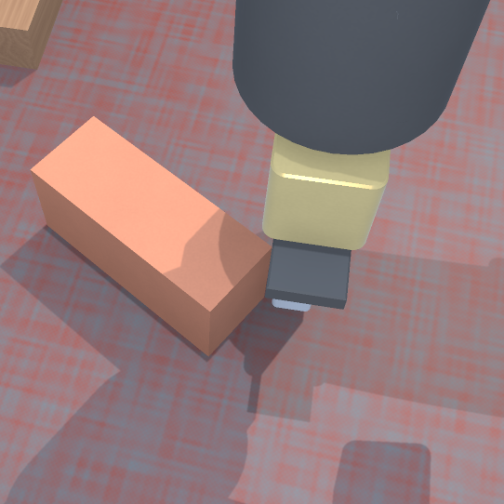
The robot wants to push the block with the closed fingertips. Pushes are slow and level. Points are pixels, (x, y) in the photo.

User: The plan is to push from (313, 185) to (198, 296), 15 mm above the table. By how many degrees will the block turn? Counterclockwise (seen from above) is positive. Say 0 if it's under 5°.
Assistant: -37
